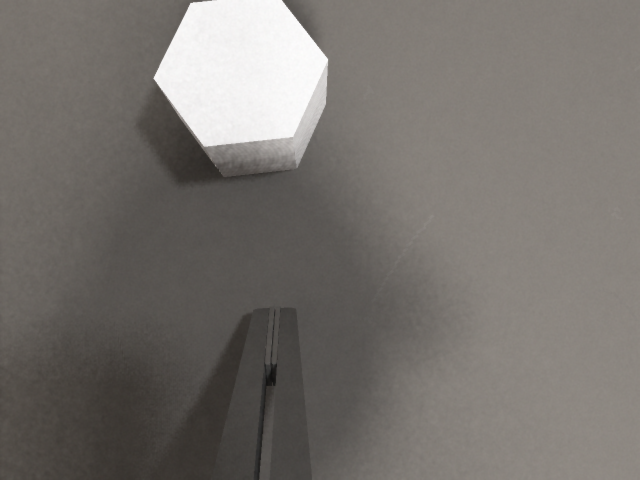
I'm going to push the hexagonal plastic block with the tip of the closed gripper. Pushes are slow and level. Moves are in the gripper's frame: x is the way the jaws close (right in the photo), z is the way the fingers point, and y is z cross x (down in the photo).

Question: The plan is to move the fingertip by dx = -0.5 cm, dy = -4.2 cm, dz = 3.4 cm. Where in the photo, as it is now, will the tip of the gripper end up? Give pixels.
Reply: (252, 113)

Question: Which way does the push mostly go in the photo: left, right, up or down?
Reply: up

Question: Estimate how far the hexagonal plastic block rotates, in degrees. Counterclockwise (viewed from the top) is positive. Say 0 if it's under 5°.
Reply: 0
